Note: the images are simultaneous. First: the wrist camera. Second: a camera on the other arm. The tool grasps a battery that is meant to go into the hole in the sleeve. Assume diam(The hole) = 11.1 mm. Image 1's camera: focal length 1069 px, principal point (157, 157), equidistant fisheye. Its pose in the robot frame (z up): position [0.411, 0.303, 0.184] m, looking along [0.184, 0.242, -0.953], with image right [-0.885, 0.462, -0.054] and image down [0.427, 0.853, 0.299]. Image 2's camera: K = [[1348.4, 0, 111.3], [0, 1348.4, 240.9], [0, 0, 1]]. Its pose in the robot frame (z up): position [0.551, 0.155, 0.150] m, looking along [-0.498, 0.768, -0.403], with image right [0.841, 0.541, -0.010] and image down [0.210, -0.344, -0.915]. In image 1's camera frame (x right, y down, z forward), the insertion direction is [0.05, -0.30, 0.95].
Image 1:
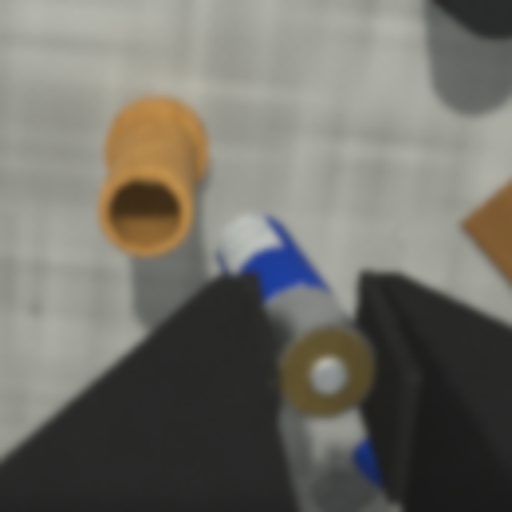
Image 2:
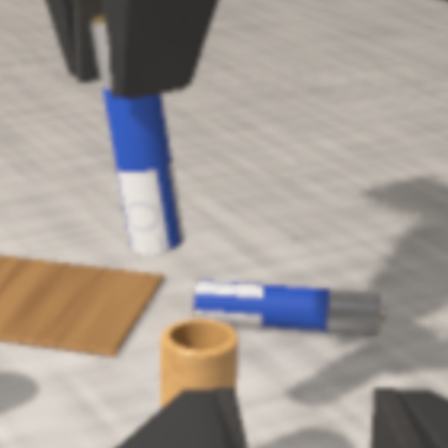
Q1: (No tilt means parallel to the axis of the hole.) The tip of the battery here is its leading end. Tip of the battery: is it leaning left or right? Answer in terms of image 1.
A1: Left.
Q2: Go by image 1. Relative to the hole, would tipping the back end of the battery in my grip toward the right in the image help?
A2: No
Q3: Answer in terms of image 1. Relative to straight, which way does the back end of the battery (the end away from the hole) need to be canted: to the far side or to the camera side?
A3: Far side
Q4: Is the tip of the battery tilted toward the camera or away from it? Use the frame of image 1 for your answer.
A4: away
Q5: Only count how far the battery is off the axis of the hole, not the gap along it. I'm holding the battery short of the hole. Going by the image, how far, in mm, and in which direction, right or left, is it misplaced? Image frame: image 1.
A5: 15.9 mm, right
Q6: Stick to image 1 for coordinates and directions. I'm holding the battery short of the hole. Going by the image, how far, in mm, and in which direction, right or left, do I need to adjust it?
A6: 15.9 mm, left
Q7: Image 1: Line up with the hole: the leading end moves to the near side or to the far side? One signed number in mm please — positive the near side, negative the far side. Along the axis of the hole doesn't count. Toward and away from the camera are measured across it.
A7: +0.2
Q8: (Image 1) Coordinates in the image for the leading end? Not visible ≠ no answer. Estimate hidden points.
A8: (254, 250)
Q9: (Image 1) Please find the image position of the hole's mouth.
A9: (144, 213)
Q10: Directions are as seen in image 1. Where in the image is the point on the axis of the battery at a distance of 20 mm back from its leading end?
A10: (281, 296)
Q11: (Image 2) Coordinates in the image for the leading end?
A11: (158, 245)
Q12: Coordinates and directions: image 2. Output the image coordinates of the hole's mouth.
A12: (199, 335)
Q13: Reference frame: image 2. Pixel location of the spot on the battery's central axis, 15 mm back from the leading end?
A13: (145, 170)
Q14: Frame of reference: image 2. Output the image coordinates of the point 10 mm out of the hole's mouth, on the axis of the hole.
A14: (200, 286)
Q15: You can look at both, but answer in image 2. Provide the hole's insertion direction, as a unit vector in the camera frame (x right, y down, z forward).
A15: [0.01, 0.92, 0.40]
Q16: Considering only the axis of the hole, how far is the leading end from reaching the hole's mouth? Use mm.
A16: 11.8 mm
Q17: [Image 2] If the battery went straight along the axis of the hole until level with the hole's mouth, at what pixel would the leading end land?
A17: (157, 301)
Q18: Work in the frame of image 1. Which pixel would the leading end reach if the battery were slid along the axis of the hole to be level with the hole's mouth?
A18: (251, 220)
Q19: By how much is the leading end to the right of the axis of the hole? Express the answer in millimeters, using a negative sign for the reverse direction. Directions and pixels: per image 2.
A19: -7.9
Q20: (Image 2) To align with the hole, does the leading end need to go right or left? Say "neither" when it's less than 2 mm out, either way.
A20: Right
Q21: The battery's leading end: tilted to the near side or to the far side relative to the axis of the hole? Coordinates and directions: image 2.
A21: Near side
